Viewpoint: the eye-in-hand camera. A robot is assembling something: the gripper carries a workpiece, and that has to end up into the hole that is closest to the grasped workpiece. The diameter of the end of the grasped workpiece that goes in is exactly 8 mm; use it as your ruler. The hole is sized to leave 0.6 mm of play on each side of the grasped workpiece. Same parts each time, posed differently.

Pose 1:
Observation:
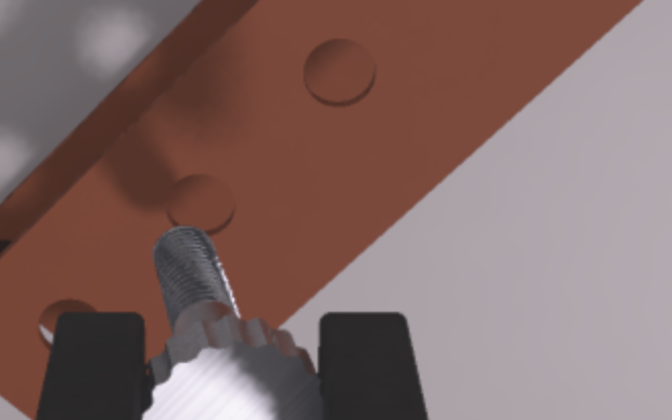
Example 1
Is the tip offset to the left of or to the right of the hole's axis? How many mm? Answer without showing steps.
2 mm left
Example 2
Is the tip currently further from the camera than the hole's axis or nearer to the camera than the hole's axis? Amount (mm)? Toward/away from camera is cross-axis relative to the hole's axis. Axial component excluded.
2 mm further
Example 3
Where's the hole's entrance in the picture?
(200, 205)
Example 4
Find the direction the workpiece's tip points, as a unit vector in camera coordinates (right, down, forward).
[-0.16, -0.39, 0.91]
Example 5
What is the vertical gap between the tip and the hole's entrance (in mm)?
9

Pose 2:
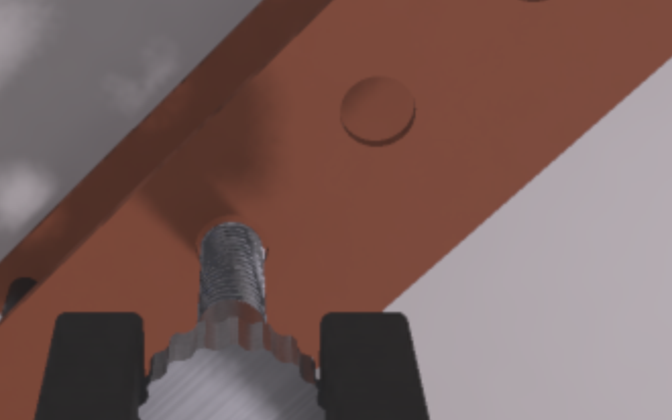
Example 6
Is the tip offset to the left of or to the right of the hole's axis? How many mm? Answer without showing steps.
0 mm
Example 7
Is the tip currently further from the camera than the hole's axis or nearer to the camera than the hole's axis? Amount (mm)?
0 mm
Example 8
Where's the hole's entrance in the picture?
(231, 248)
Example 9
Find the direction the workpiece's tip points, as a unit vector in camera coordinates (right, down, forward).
[0.00, -0.41, 0.91]
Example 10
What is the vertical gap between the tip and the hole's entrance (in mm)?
0

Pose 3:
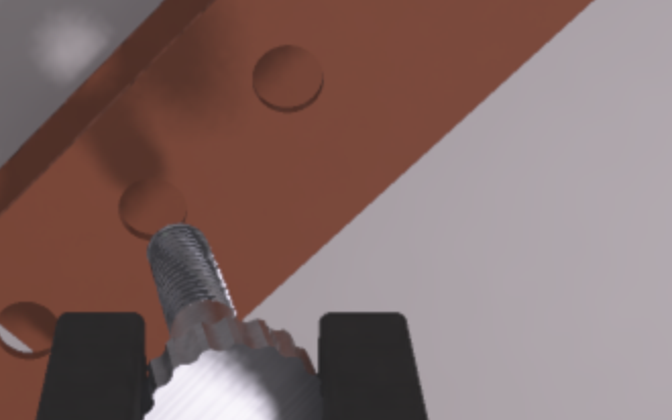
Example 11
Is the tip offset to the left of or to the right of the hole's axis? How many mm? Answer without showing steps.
4 mm right
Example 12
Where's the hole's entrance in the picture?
(152, 209)
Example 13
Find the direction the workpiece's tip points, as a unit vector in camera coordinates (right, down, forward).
[-0.18, -0.40, 0.90]
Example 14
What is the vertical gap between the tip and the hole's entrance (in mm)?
12
